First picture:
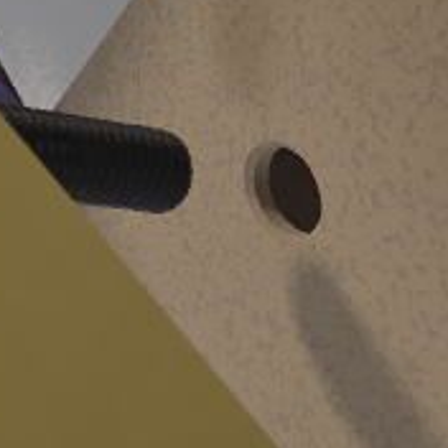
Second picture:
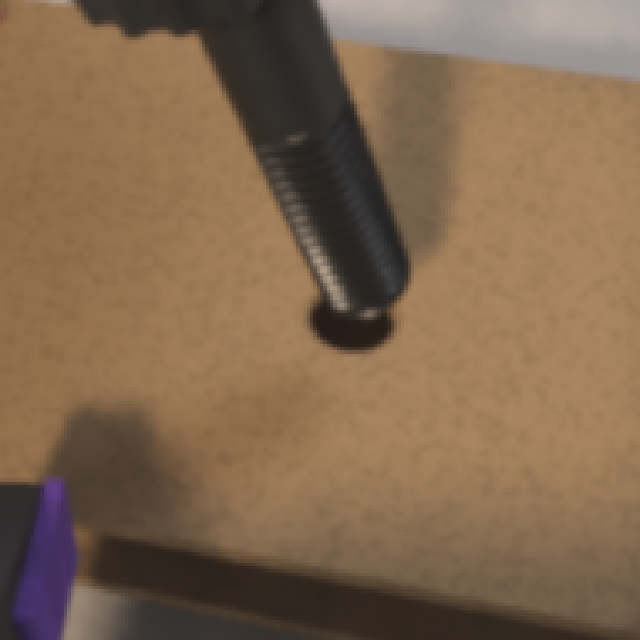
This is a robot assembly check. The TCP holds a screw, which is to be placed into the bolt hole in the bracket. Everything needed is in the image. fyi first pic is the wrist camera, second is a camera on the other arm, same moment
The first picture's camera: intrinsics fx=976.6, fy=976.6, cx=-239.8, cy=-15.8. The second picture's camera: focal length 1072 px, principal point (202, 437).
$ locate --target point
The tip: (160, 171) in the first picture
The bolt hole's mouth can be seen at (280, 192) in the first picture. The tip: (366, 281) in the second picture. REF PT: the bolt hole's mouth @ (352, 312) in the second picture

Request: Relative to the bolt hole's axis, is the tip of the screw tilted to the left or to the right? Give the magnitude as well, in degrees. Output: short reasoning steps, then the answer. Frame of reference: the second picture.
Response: Tip at (366, 281)
30 mm back along its center line: (281, 76)
If it were straight, that would be at (404, 51)
The difference has a component of 117.2 px to the left
At about 12.16 px/mm, that's 117.2 / 12.16 = 9.6 mm
Its back end leans asin(9.6 / 30) = 19° that way, so its tip points to the right
Answer: right, 19°
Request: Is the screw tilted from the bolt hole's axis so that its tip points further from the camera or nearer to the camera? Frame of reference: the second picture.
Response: further
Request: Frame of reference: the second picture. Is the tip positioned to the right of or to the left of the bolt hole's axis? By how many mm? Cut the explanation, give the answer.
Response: right, 1.0 mm
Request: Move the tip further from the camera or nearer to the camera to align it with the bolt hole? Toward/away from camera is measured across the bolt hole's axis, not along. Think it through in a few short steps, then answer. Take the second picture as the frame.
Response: The second picture: tip at (366, 281), bolt hole at (352, 312)
The first picture: tip at (160, 171), bolt hole at (280, 192)
Let g be the gap along the axis, d the offset away from the second picture's camera, and s the offset to the right in the second picture
s ≈ 1.0 mm
In the second picture it looks 3.4 mm out along the axis: 0.6 g + 0.8 d = 3.4
In the first picture it looks 11.6 mm out along the axis: 0.78 g - 0.23 d + 0.59 s = 11.6
Solving: g = 12.6 mm, d = -5.2 mm
Answer: further
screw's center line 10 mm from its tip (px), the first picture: (95, 162)
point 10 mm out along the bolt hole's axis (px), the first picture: (205, 204)
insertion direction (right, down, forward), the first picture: [0.97, -0.09, 0.23]
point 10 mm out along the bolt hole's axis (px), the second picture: (361, 257)
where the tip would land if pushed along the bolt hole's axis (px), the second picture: (355, 349)
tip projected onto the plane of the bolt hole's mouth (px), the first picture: (252, 156)
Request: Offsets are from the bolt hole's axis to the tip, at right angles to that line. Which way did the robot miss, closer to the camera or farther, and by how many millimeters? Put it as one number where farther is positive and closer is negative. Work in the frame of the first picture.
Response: +2.9 mm
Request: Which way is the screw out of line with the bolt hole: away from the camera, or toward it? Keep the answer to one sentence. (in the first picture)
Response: It is out of line away from the camera.
